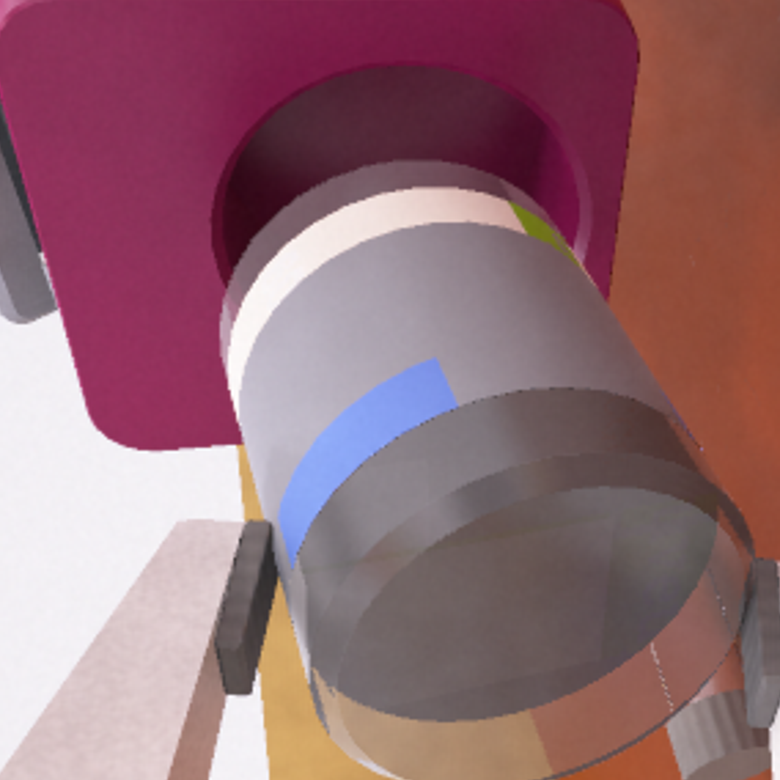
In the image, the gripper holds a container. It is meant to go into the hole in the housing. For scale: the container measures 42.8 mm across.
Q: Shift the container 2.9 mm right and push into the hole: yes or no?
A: No. Swing the container's back end 6.7° left and 5.4° farther from the camera, pivoting on its leading end. Then make that move, and guide it straight in.
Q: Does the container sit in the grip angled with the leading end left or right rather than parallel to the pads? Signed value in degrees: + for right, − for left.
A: -19.9
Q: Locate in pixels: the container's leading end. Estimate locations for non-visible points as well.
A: [404, 321]
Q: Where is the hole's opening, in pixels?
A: [408, 237]
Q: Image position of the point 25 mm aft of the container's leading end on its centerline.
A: [460, 447]
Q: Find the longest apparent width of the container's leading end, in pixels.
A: 327
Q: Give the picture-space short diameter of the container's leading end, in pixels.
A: 275
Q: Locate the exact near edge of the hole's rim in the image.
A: [372, 75]
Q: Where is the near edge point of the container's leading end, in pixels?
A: [367, 174]
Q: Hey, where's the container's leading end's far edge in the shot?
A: [435, 443]
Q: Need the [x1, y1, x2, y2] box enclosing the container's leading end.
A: [235, 169, 557, 451]
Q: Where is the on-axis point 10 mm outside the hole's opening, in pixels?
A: [420, 286]
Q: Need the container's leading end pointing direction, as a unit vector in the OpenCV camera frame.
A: [-0.36, -0.67, 0.65]
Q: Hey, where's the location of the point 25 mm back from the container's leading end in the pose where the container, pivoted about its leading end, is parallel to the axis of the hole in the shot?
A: [437, 470]
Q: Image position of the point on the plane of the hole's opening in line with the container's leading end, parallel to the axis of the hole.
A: [385, 238]
